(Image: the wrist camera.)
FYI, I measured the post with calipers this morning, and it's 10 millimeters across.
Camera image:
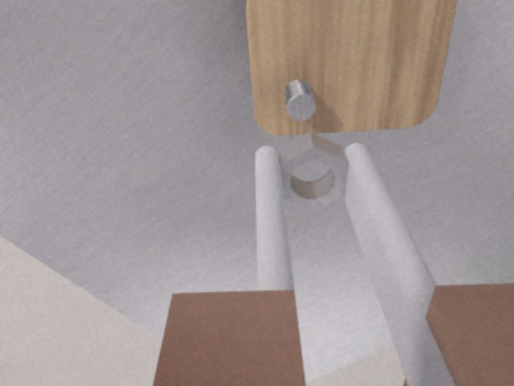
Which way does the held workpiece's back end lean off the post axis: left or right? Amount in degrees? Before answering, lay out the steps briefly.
Leading end at (309, 163)
10 mm back along its center line: (313, 184)
If it were straight, that would be at (314, 184)
The difference has a component of 1.0 px left
At about 4.22 px/mm, that's 1.0 / 4.22 = 0.2 mm
Its back end leans asin(0.2 / 10) = 1° that way, so its leading end points right
=> left, 1 deg
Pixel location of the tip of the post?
(301, 108)
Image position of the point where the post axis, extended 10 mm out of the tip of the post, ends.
(304, 120)
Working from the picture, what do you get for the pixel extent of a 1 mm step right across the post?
3.0
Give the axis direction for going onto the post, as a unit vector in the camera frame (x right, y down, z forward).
[0.00, -0.56, 0.83]
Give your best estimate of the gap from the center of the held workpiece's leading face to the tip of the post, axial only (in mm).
34.7 mm
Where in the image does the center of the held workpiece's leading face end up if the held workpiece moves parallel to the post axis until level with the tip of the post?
(298, 111)
